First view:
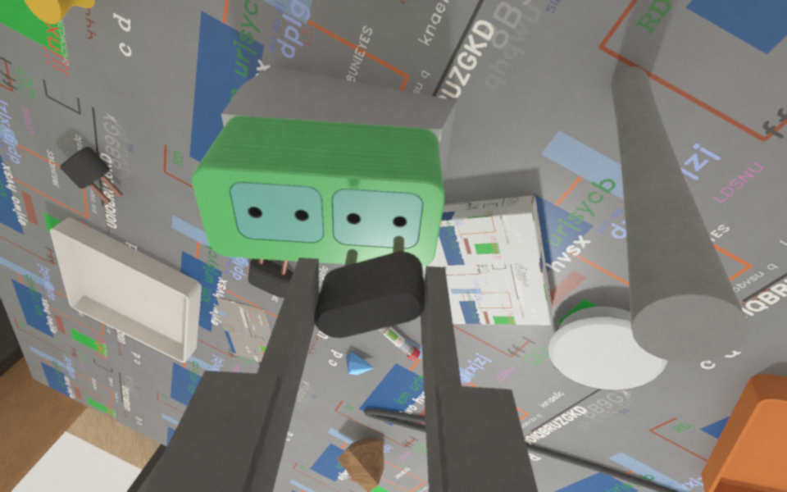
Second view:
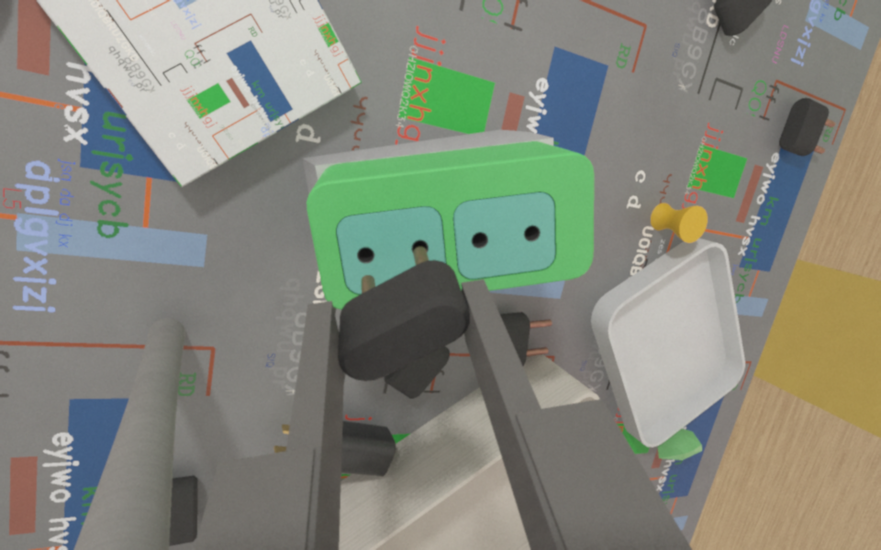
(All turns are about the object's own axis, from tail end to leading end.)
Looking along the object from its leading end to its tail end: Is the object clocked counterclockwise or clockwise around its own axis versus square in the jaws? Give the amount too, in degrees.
23° clockwise
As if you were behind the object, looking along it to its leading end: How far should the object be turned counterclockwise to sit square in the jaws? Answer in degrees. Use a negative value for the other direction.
-23
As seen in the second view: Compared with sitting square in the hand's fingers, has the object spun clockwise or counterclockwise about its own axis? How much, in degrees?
23° counterclockwise
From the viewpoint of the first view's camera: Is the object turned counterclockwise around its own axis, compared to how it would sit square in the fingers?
Yes
